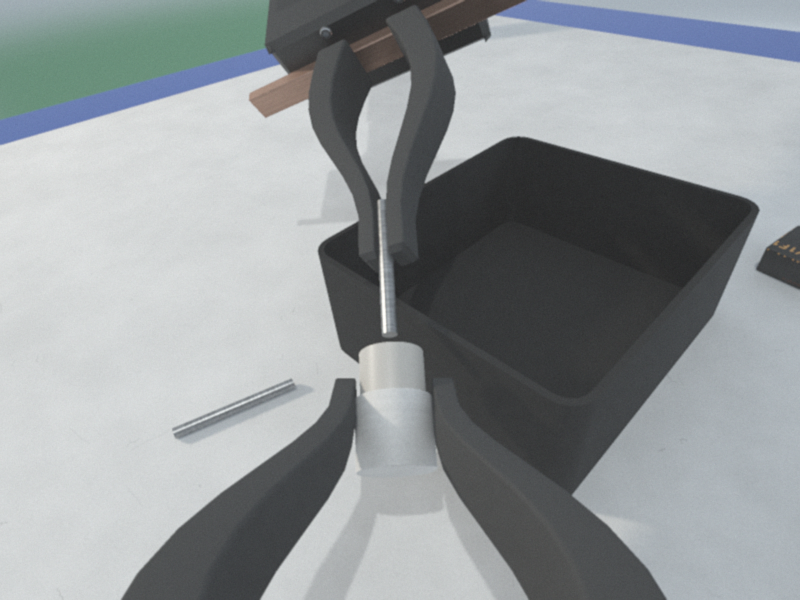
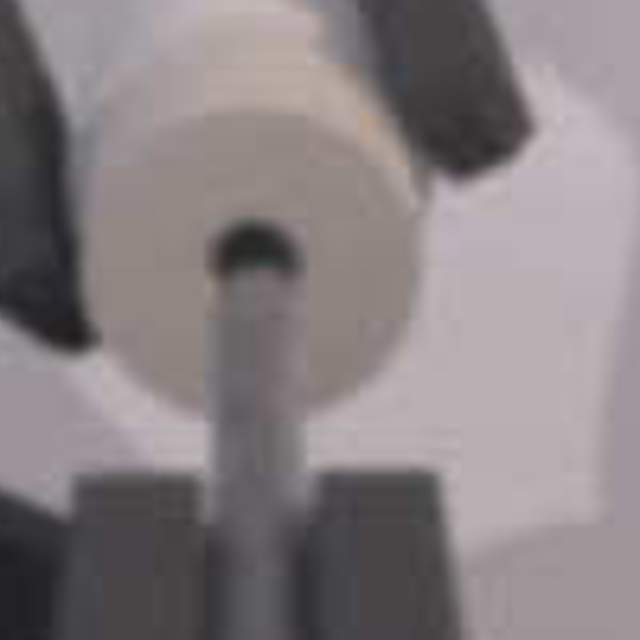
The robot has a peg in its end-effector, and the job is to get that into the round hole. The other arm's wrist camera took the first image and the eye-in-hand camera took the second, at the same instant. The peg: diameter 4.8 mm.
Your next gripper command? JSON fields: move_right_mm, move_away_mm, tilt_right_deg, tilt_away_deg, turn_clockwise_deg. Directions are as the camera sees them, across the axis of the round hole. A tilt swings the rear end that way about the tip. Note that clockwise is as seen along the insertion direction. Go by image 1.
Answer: {"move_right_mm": 0.1, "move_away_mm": 0.0, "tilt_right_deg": 0, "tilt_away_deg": 0, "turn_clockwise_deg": 0}
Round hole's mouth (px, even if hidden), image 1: (391, 353)
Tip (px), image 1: (389, 334)
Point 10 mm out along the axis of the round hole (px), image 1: (389, 323)
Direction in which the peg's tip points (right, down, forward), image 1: [0.05, 0.89, -0.44]
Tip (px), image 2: (255, 309)
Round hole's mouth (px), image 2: (252, 269)
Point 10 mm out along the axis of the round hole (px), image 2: (253, 337)
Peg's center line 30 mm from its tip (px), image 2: (258, 556)
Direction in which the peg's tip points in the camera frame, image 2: [-0.01, -0.26, 0.97]
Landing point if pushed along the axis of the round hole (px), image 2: (254, 267)
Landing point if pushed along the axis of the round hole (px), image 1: (390, 353)
